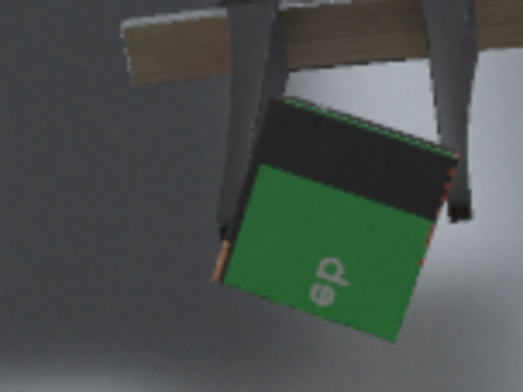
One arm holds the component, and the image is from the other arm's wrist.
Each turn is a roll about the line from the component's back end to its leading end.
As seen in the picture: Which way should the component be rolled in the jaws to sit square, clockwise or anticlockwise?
Anticlockwise
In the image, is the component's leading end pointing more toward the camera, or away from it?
Toward
